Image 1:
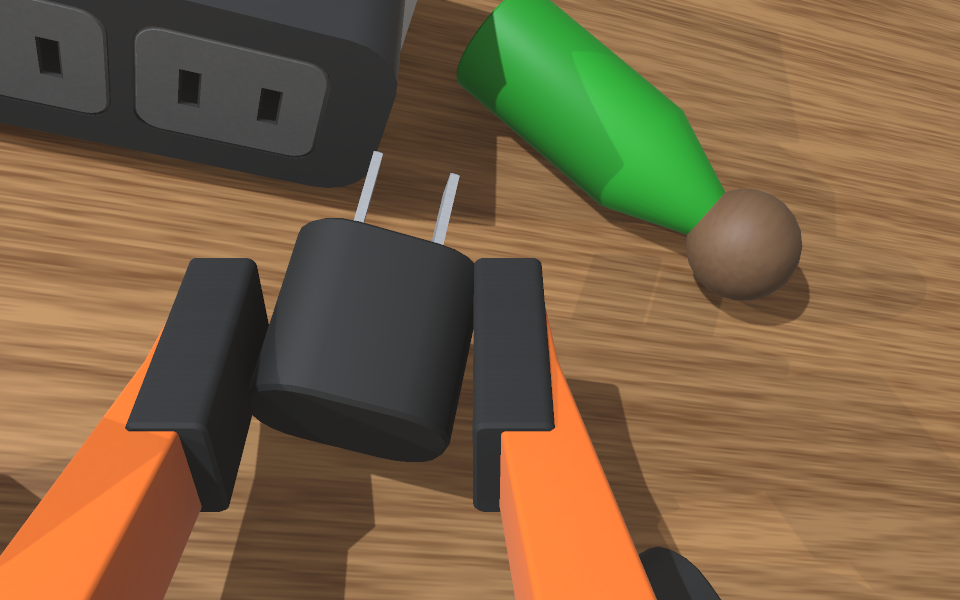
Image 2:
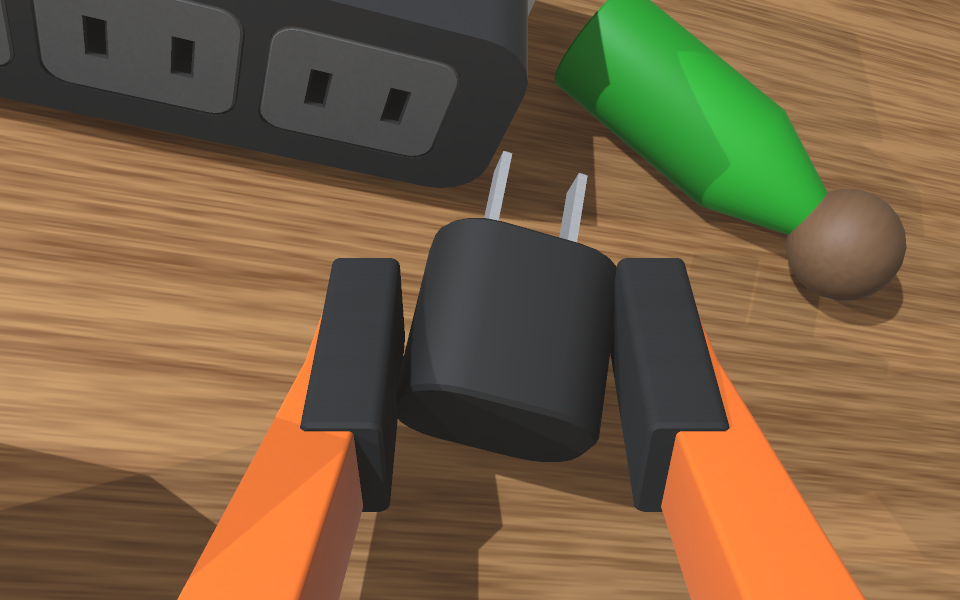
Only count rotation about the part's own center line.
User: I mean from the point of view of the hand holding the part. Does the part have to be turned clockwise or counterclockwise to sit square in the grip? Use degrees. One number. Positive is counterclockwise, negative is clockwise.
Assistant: 13
